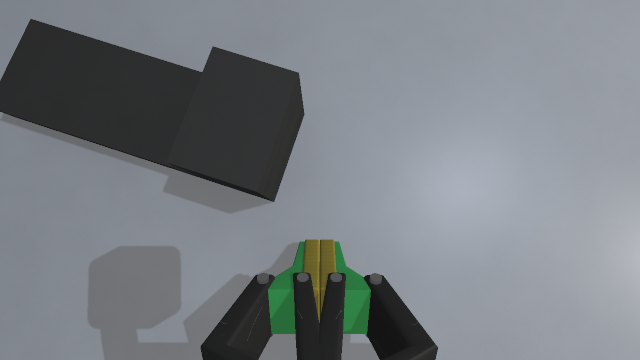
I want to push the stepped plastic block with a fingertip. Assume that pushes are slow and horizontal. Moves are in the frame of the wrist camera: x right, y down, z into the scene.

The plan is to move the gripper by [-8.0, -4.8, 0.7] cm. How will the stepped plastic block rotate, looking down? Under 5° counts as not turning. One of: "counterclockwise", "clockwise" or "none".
none
